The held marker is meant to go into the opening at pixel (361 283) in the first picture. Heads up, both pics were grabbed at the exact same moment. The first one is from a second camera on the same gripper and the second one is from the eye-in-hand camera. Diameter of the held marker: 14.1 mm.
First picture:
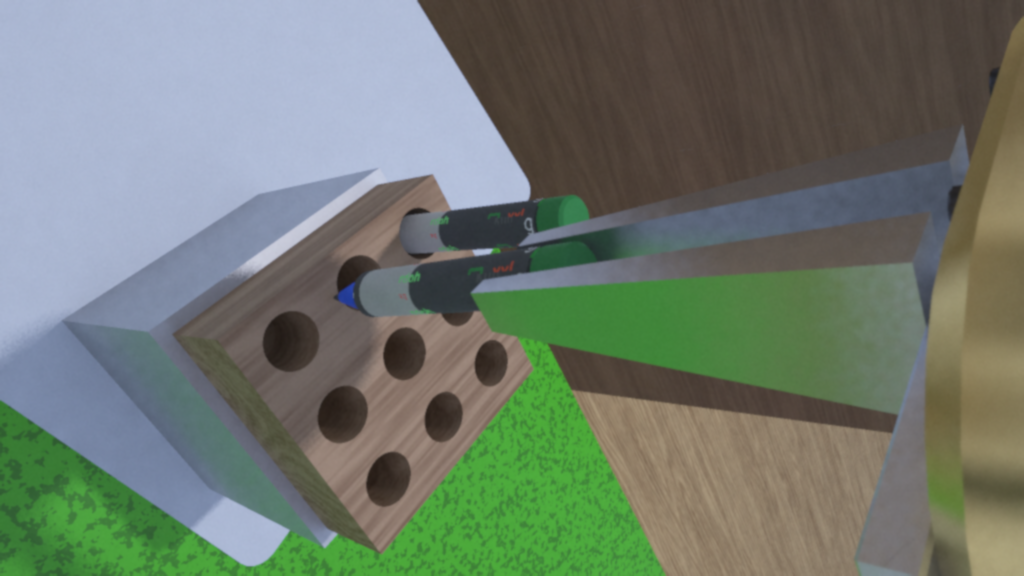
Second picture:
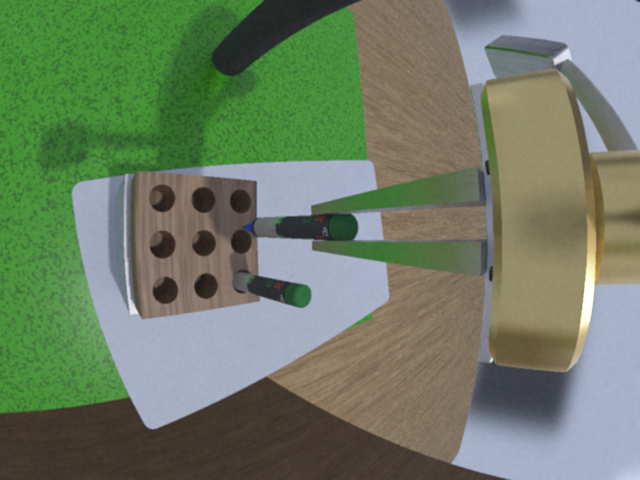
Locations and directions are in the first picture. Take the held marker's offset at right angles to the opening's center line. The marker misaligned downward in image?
Yes
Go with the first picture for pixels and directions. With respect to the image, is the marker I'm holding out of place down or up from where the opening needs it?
down
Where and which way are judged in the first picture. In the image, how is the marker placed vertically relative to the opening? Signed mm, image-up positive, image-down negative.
-4.8 mm
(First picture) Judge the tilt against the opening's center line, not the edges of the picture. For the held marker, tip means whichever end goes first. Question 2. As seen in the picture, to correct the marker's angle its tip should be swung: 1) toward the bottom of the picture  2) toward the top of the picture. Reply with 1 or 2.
2
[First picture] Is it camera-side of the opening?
Yes.
